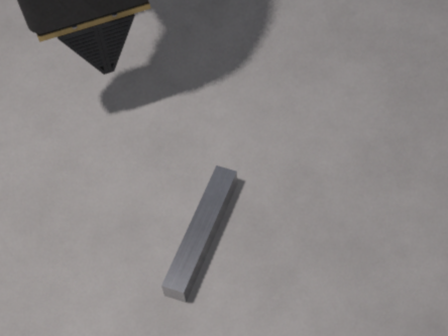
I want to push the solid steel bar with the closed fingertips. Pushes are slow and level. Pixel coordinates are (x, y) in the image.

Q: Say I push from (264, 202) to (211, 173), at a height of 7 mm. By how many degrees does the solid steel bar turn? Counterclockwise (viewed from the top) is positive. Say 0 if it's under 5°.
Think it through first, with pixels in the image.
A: In the image, it goes mostly left.
The center of mass is at (201, 231).
The push's line passes above the center of mass.
Pushing left, above the center of mass, turns it counterclockwise.
Answer: 24
